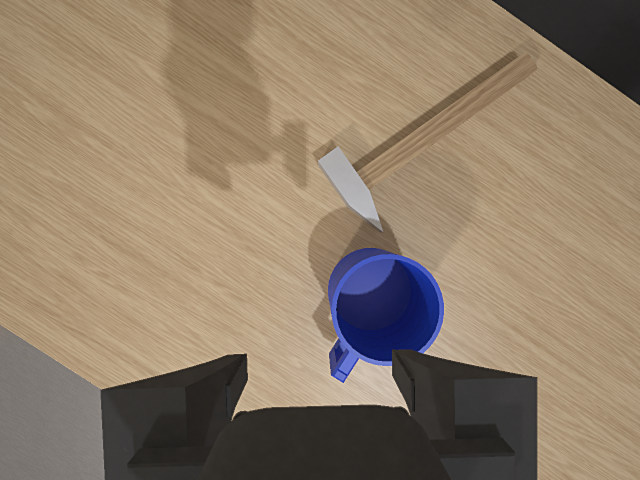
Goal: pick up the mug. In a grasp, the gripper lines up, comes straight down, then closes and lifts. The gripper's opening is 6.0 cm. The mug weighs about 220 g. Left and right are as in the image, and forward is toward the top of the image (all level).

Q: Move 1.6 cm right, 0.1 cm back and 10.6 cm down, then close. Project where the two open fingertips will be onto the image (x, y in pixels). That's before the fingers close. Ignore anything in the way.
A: [299, 306] and [380, 304]

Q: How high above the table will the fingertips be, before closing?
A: 8.4 cm

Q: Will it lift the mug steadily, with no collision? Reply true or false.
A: false
